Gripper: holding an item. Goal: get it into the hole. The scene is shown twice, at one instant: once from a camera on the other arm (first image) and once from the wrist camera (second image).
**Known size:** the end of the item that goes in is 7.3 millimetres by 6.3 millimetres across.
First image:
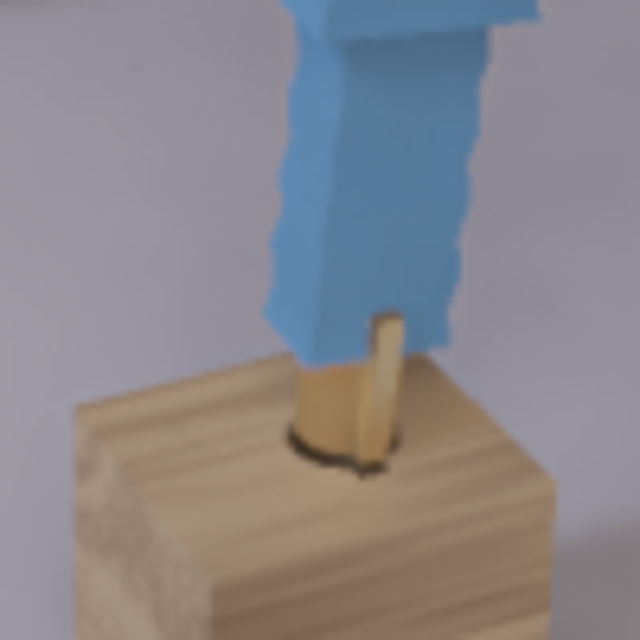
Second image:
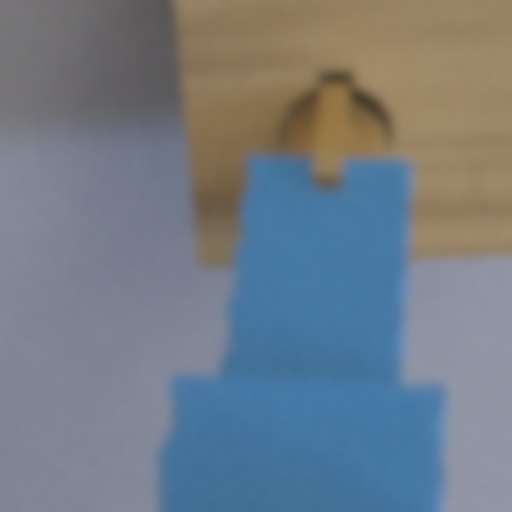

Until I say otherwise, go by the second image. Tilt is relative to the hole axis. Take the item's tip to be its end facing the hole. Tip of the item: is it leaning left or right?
Right.

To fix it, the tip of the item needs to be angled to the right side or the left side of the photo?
It needs to be angled to the left side.

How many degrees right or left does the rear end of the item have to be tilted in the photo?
4° right.
